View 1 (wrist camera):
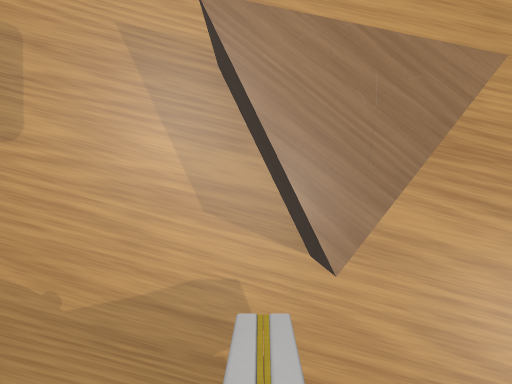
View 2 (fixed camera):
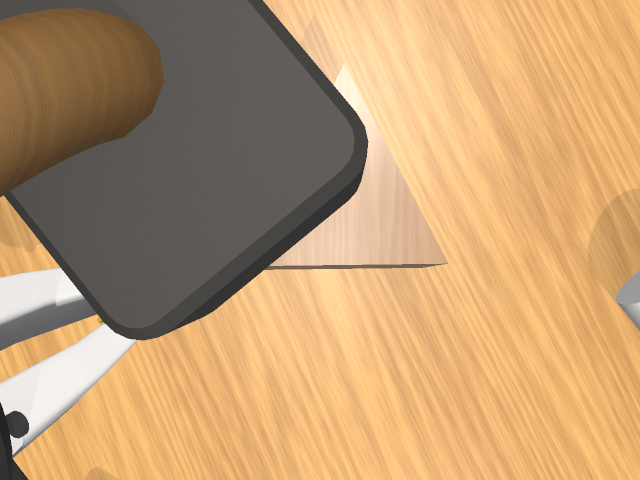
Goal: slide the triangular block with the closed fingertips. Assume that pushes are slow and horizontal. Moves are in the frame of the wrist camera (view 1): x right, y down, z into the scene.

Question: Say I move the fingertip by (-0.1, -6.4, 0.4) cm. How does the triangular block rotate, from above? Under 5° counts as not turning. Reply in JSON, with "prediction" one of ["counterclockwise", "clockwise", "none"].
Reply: {"prediction": "clockwise"}

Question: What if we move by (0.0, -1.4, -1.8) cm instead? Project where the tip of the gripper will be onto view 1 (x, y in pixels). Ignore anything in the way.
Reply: (263, 306)

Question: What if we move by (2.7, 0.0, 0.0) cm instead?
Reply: (362, 337)
